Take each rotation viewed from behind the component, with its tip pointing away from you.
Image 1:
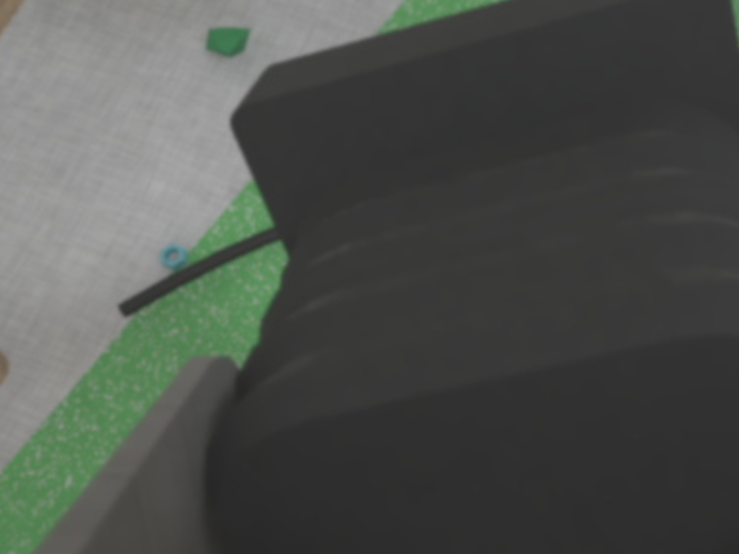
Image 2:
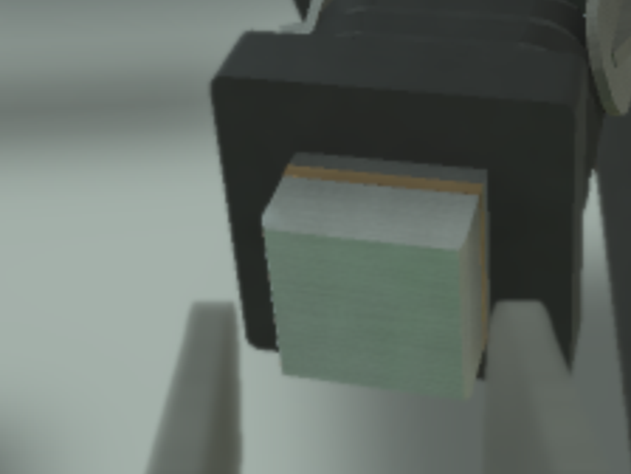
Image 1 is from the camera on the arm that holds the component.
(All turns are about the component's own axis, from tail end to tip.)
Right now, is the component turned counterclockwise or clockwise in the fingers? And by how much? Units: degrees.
Counterclockwise, 16 degrees
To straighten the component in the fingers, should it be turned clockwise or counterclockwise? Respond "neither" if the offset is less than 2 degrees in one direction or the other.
Clockwise
